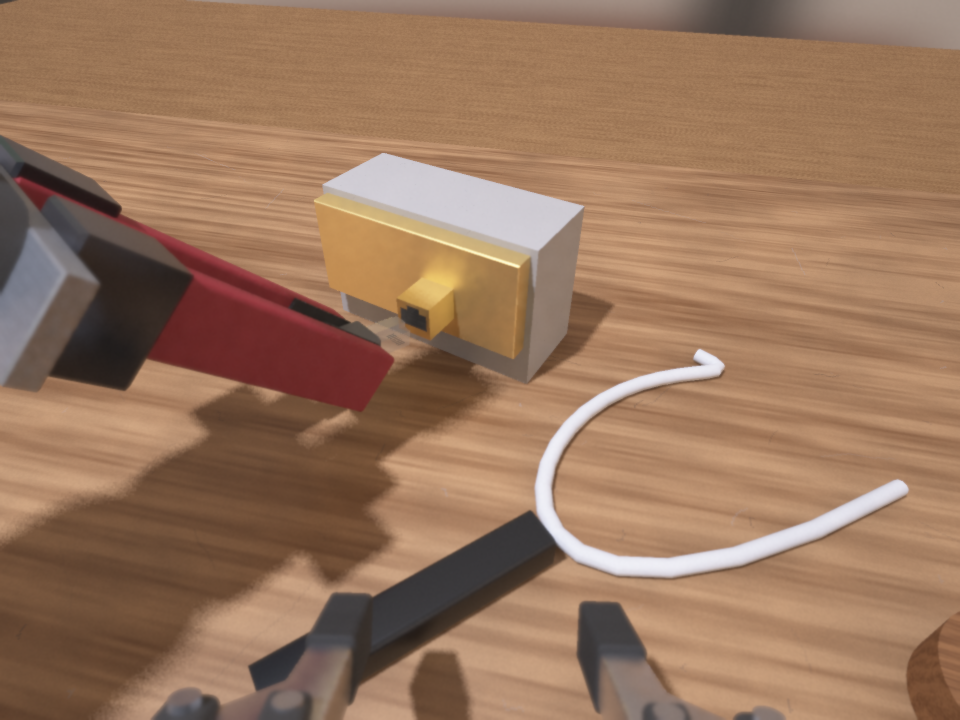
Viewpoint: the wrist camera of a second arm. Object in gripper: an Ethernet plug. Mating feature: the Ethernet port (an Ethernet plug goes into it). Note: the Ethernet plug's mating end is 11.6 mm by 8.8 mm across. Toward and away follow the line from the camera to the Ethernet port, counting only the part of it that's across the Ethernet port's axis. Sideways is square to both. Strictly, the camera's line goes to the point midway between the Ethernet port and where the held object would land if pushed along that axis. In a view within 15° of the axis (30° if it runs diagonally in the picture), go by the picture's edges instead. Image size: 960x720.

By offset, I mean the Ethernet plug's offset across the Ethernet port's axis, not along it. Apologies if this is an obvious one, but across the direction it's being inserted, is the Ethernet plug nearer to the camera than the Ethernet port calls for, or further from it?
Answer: further
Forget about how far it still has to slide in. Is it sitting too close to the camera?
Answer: No
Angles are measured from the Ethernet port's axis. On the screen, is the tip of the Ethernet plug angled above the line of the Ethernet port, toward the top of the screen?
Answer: No
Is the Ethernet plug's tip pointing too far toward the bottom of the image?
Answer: Yes
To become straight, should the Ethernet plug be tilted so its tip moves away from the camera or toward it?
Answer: It should be tilted so its tip moves away from the camera.
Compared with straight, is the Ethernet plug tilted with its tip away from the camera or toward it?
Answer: It's tilted with its tip toward the camera.
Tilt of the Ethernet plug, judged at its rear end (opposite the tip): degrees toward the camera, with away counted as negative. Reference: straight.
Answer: -4°
